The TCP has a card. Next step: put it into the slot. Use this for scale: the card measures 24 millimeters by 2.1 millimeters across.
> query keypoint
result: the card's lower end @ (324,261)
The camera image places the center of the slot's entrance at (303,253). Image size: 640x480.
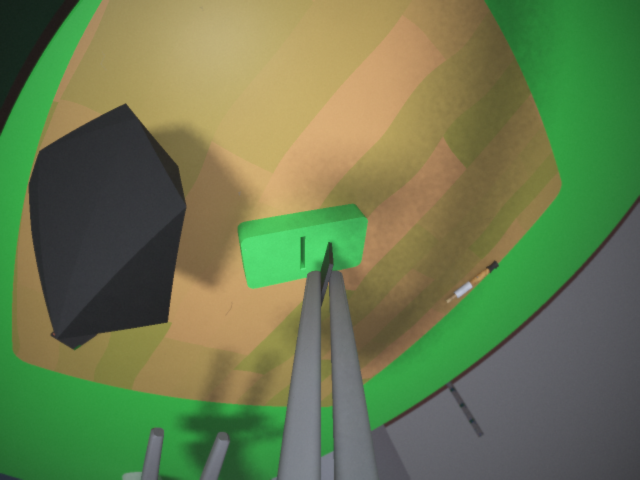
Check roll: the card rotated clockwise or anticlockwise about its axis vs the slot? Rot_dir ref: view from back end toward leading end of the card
clockwise
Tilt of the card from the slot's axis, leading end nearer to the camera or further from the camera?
further
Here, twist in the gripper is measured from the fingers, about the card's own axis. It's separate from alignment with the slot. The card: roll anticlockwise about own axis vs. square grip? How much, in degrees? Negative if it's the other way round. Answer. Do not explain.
-15
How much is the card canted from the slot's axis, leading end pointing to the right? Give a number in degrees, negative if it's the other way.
11
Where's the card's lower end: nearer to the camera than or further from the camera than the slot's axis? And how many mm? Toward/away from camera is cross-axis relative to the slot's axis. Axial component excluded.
further, 5.7 mm
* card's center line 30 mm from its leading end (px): (325,284)
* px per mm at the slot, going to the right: 1.7
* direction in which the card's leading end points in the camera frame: [0.01, -0.32, 0.95]
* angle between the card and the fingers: 13 deg
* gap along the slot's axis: 7.6 mm
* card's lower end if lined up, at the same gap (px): (307,262)
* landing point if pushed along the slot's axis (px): (320,252)
